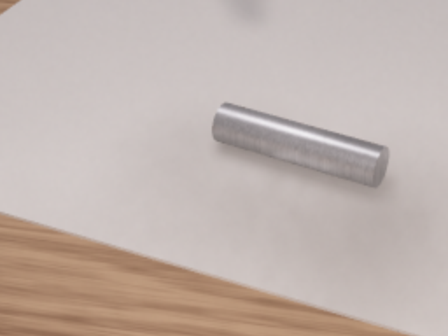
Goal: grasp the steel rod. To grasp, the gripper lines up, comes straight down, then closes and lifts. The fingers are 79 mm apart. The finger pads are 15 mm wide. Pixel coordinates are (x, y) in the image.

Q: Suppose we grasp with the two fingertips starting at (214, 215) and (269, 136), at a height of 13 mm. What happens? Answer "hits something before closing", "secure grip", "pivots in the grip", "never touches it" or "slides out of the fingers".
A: hits something before closing
